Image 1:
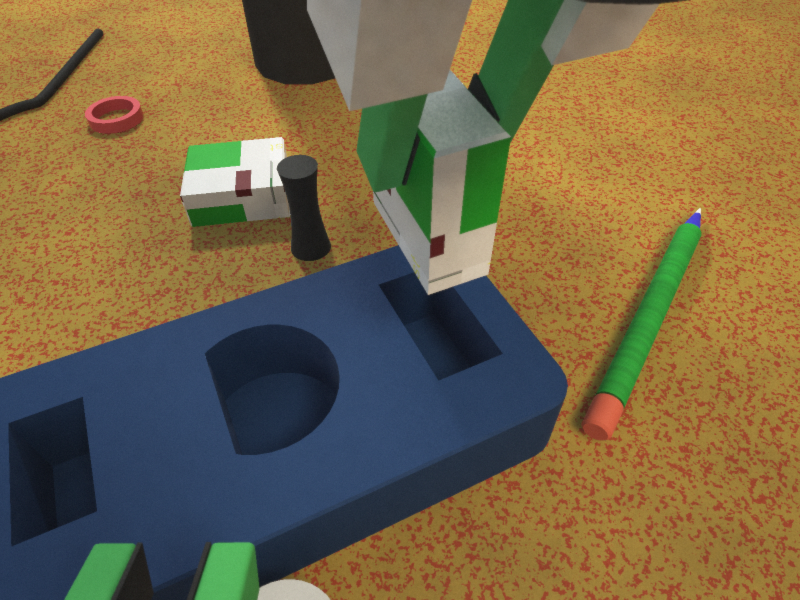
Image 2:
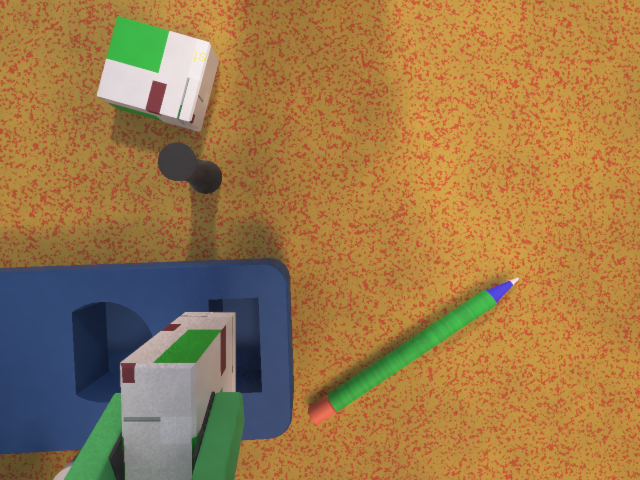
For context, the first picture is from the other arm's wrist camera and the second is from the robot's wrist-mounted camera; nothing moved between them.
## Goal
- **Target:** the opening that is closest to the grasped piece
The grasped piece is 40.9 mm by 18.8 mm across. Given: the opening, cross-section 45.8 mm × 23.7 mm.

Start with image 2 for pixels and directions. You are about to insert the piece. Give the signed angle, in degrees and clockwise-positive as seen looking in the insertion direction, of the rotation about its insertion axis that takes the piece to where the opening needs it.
-3°

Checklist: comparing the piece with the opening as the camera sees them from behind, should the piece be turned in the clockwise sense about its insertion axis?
No

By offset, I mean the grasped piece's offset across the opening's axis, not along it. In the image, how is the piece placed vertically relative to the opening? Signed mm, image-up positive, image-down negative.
+4.0 mm

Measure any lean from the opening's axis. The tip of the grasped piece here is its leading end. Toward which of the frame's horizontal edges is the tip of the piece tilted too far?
Toward the top edge

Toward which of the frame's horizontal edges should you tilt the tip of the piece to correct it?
Toward the bottom edge

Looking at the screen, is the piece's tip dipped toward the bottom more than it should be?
No

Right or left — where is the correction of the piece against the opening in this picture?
Right
